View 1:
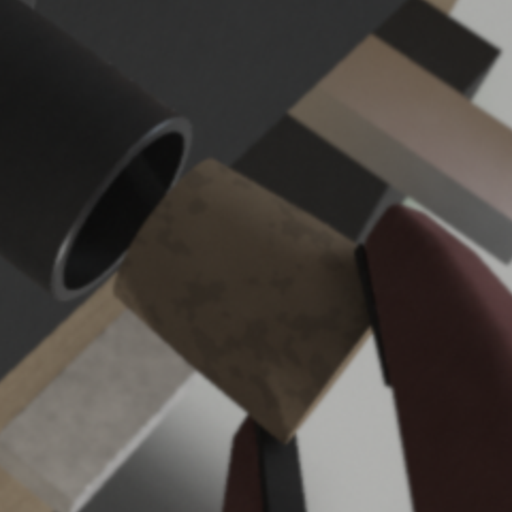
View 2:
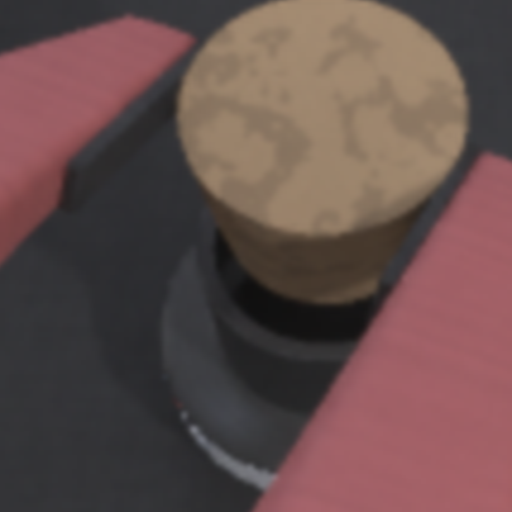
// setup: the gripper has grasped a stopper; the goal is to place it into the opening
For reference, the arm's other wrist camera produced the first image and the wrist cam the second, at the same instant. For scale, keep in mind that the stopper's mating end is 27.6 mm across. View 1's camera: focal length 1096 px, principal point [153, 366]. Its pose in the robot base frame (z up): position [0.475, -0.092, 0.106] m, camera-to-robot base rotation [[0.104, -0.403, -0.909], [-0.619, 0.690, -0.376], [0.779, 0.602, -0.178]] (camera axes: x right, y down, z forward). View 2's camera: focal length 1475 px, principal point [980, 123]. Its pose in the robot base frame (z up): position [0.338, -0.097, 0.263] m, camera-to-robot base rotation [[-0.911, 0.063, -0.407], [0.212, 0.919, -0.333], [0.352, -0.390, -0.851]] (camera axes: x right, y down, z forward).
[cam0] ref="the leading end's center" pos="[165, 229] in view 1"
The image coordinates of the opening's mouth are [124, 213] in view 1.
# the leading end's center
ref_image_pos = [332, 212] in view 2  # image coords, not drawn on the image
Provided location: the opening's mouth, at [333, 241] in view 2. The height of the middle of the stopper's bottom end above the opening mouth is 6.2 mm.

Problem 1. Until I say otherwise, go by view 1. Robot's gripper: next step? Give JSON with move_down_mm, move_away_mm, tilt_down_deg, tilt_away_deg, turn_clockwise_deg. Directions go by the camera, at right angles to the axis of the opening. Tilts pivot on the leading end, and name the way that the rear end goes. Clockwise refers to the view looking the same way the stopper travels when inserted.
{"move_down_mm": 1.6, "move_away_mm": -1.0, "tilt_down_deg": 0, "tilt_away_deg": -1, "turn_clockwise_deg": 0}
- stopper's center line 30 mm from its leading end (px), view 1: [332, 351]
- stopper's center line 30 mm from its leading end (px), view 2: [328, 120]
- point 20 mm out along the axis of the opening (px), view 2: [329, 188]
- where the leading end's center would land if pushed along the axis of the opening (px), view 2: [333, 228]
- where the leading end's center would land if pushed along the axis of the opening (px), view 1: [132, 205]
